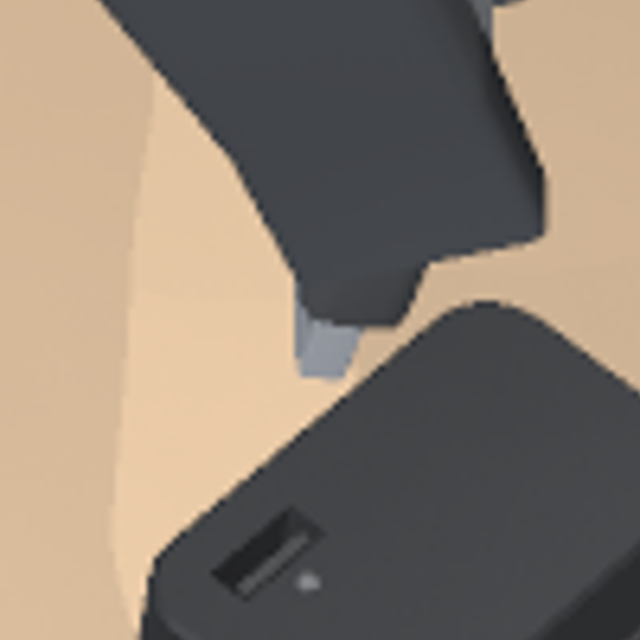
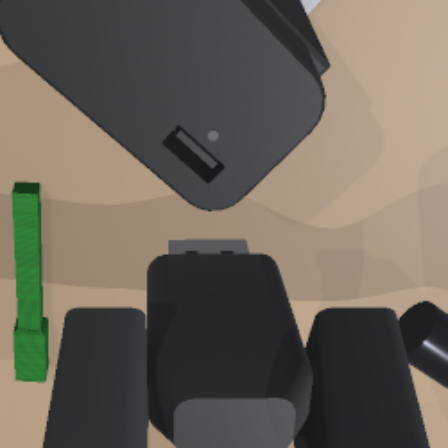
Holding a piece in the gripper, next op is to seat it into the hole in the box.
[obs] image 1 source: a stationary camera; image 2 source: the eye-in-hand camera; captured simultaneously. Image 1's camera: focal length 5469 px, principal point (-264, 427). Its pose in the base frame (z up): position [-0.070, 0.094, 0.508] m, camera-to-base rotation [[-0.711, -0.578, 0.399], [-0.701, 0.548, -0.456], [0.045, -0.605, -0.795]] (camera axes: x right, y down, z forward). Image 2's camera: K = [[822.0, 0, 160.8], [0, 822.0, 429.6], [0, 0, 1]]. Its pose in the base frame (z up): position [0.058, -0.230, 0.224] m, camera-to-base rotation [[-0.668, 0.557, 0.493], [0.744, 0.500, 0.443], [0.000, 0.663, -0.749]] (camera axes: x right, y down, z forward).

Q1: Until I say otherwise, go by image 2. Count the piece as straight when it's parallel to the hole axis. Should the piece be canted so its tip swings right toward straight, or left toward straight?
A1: Right

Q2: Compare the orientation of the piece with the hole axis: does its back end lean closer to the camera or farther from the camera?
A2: closer

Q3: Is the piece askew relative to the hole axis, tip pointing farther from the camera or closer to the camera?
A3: farther

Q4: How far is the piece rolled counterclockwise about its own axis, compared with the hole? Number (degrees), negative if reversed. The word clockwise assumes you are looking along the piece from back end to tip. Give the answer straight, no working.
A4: 41.9
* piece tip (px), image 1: (318, 328)
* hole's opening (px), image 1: (268, 553)
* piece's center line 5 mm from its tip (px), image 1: (331, 296)
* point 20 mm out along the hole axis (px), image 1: (293, 430)
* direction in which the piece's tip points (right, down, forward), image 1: [-0.16, 0.58, 0.80]
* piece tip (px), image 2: (206, 252)
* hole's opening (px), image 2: (193, 155)
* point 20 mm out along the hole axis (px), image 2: (197, 203)
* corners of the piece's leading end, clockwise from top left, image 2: (168, 239), (246, 238), (244, 265), (168, 266)
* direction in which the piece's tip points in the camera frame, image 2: [-0.02, -0.57, 0.82]
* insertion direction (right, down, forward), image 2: [0.00, -0.66, 0.75]
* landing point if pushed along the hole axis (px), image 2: (198, 154)
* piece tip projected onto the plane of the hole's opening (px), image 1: (269, 560)
